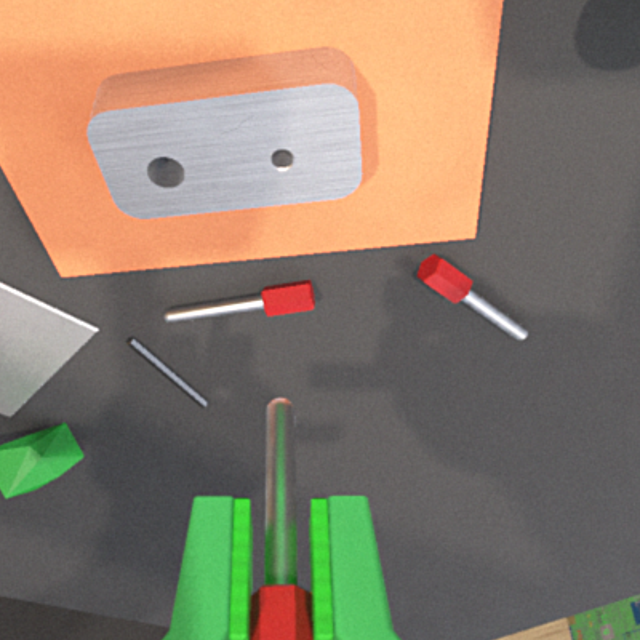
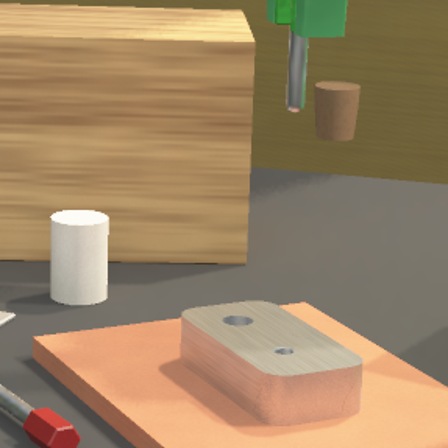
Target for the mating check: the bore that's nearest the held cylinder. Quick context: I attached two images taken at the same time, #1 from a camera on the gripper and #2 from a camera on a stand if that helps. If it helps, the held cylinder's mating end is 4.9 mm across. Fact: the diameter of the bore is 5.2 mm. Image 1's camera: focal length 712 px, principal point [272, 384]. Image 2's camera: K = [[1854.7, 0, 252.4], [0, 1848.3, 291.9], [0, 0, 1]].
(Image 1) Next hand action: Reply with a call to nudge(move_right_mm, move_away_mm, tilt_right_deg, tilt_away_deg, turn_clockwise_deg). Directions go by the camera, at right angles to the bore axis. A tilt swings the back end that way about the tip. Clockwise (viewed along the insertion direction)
nudge(0.0, 0.0, -1, 0, 0)
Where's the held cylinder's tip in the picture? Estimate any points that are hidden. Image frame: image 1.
[280, 400]
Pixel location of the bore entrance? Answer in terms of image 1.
[282, 159]
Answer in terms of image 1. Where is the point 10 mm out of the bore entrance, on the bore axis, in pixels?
[282, 188]
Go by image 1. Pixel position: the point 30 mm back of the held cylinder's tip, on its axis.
[281, 567]
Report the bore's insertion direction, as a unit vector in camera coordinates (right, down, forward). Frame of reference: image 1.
[0.01, -0.82, 0.58]
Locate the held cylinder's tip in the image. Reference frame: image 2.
[294, 111]
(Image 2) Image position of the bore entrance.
[283, 350]
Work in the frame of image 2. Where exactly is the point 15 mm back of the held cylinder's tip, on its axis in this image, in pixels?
[297, 54]
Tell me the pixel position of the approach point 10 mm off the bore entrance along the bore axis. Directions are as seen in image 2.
[285, 315]
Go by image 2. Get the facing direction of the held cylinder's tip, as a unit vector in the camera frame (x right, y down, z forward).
[-0.05, 0.95, 0.31]
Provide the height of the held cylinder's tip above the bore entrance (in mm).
65.5 mm
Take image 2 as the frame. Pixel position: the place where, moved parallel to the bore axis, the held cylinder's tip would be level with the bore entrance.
[283, 350]
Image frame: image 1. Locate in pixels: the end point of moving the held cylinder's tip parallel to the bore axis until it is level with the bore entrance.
[282, 159]
